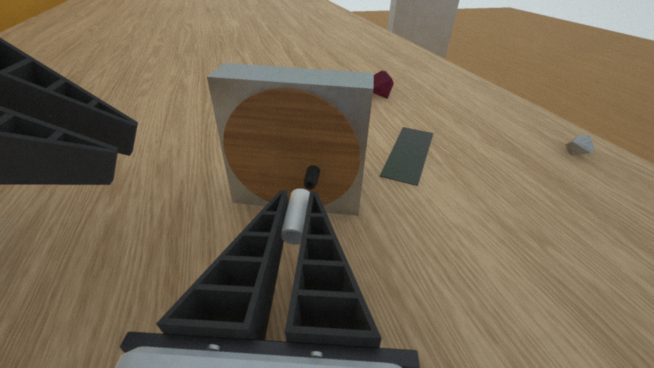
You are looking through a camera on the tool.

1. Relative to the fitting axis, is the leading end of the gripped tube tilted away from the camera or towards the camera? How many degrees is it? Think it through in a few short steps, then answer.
If it were straight, the gripped tube would be seen about 41° from end-on
It's seen about 46° from end-on
Its rear end leans 46 - 41 = 5° away from the camera, so its leading end points towards the camera
Answer: 5 degrees towards
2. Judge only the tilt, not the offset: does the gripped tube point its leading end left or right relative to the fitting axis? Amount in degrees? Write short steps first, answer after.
Leading end at [301, 196]
20 mm back along its center line: [295, 223]
If it were straight, that would be at [294, 221]
The difference has a component of 2.1 px right
At about 1.97 px/mm, that's 2.1 / 1.97 = 1.1 mm
Its rear end leans asin(1.1 / 20) = 3° that way, so its leading end points left
Answer: 3 degrees left
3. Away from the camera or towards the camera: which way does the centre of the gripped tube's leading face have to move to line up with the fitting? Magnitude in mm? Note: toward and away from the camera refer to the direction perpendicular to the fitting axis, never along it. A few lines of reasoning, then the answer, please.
Leading end at [301, 196], fitting at [309, 185]
Gap along the axis ≈ 13.9 mm
Pushed straight on, it lands at [306, 181]
Its miss has a component of 2.9 px towards the camera
Scale that way ≈ 1.32 px/mm
Offset = 2.9 / 1.32 = 2.2 mm
Answer: 2.2 mm away
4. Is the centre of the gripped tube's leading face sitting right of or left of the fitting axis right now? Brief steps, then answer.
Leading end at [301, 196], fitting at [309, 185]
Gap along the axis ≈ 13.9 mm
Pushed straight on, it lands at [306, 181]
Its miss has a component of 4.5 px left
Scale that way ≈ 1.69 px/mm
Offset = 4.5 / 1.69 = 2.7 mm
Answer: left
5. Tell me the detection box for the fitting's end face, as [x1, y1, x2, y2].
[304, 180, 315, 189]
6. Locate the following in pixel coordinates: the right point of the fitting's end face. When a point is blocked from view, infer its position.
[315, 186]
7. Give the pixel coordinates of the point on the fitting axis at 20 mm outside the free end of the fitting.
[303, 207]
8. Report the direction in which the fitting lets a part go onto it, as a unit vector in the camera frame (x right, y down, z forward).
[0.13, -0.60, 0.79]
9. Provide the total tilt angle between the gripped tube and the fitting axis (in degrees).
5
